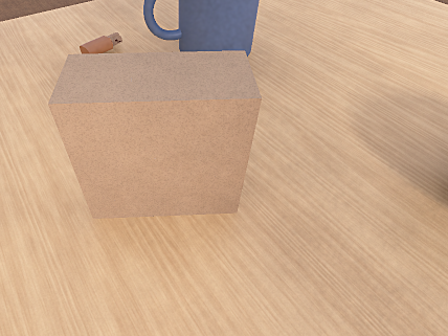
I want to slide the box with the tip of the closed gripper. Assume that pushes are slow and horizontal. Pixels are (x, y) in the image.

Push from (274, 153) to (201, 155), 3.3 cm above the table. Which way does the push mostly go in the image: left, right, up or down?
left

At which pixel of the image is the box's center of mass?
(161, 142)

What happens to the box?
It slides along with almost no turn.
